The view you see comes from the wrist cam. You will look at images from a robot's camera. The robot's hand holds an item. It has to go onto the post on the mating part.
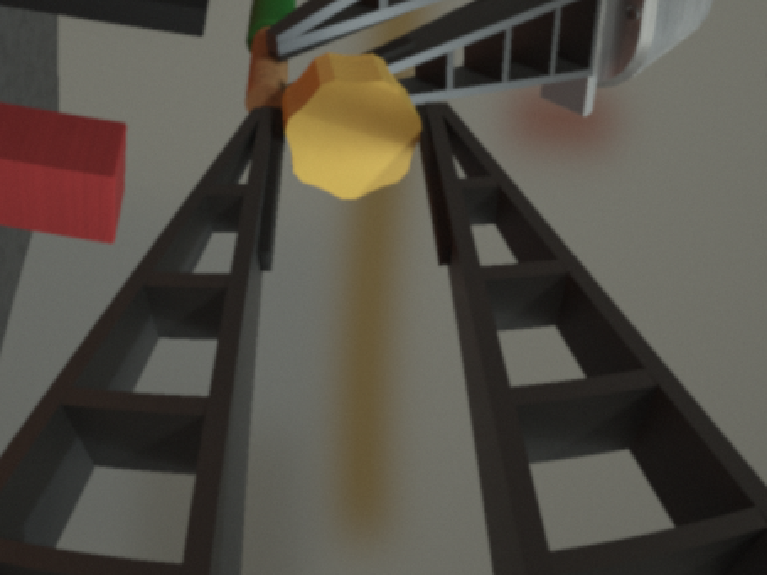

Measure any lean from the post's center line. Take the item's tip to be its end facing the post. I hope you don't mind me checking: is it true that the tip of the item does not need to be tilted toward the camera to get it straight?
No
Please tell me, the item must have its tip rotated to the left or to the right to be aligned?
To the right.
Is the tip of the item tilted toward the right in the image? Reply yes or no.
no
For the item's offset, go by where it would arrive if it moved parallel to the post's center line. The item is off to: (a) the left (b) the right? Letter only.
b
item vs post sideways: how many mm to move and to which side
16.5 mm, left
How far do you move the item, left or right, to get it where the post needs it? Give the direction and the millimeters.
16.5 mm left
